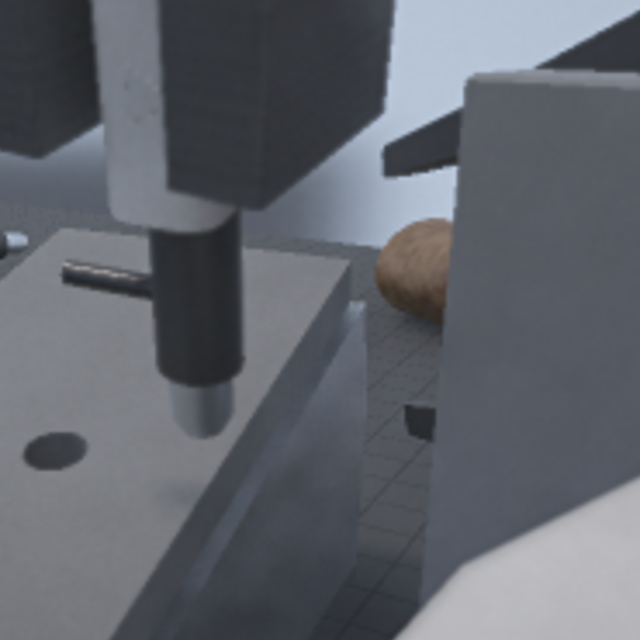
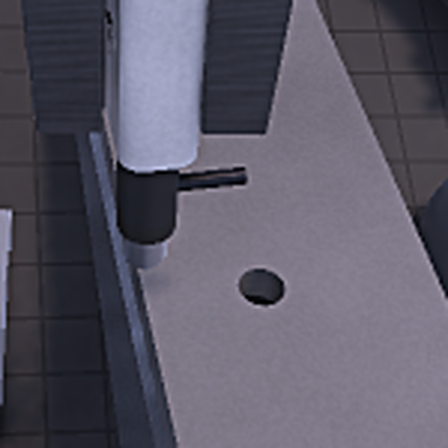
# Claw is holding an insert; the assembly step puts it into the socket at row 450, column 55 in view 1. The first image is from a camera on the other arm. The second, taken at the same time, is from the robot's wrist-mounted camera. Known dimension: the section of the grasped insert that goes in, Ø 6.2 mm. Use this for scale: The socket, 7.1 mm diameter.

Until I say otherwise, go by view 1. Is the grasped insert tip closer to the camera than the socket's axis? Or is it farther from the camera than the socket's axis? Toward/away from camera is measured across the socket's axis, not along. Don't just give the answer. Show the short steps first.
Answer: View 1: tip at [202, 424], socket at [55, 450]
View 2: tip at [145, 258], socket at [261, 286]
Let g be the gap along the axis, d the offset away from view 1's camera, and s the offset to the right in view 1
s ≈ 15.2 mm
In view 1 it looks -0.1 mm out along the axis: 0.82 g + 0.57 d - 0.04 s = -0.1
In view 2 it looks 0.1 mm out along the axis: 0.65 g - 0.44 d - 0.62 s = 0.1
Solving: g = 7.7 mm, d = -10.2 mm
Final answer: closer
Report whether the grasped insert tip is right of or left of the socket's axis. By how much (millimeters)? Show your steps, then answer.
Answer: Tip at [202, 424], socket at [55, 450]
Gap along the axis ≈ 7.8 mm
Pushed straight in, it lands at [208, 489]
Its miss has a component of 146.9 px right
Scale that way ≈ 9.64 px/mm
Offset = 146.9 / 9.64 = 15.2 mm
Final answer: right, 15.2 mm
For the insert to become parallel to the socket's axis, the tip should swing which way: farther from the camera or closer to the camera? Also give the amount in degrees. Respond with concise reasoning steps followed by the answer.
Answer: If it were straight, the insert would be seen about 55° from end-on
It's seen about 53° from end-on
Its rear end leans 55 - 53 = 2° closer to the camera, so its tip points farther from the camera
Final answer: closer, 2°
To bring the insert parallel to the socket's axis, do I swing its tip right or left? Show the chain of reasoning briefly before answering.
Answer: Tip at [202, 424]
20 mm back along its center line: [195, 242]
If it were straight, that would be at [186, 238]
The difference has a component of 7.9 px right
At about 11.33 px/mm, that's 7.9 / 11.33 = 0.7 mm
Its rear end leans asin(0.7 / 20) = 2° that way, so its tip points left
Final answer: right
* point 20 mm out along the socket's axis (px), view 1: [28, 286]
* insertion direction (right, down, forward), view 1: [0.10, 0.88, 0.47]
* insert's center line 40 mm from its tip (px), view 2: [153, 34]
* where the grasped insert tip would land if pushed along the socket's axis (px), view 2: [140, 292]
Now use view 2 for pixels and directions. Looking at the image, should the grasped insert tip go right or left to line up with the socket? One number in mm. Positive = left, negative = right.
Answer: -17.5
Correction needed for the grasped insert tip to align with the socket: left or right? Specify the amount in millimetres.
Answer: right, 17.5 mm
